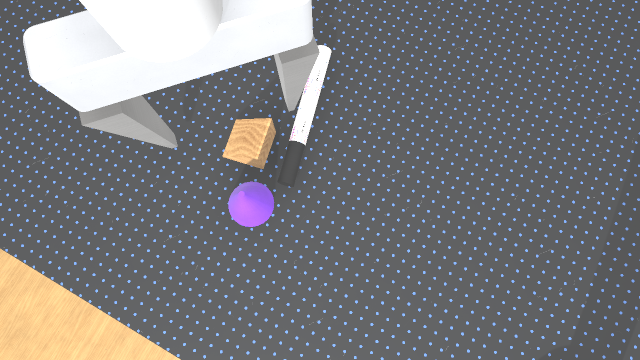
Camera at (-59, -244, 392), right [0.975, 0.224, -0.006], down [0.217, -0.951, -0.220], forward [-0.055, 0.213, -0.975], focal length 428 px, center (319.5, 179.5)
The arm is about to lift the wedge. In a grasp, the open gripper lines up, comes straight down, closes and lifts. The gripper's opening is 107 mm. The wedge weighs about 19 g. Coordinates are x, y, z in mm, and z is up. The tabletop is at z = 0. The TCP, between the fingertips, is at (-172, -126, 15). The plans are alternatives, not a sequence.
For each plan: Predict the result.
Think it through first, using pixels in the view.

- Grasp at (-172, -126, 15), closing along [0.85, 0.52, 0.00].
Open fingertips: (176, 140) and (286, 105)
Their height above the table: 15 mm
Way in: clear.
The fingers overlap it by 8 mm from their tips.
They only catch its edge, so the first finger pushes it aside.
Answer: A finger catches its edge, and pushes it aside.

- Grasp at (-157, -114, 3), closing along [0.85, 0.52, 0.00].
Open fingertips: (199, 135) and (306, 102)
Their height above the table: 3 mm
Way in: a finger hits the marker at (307, 101).
Answer: A finger hits the marker on the way in.
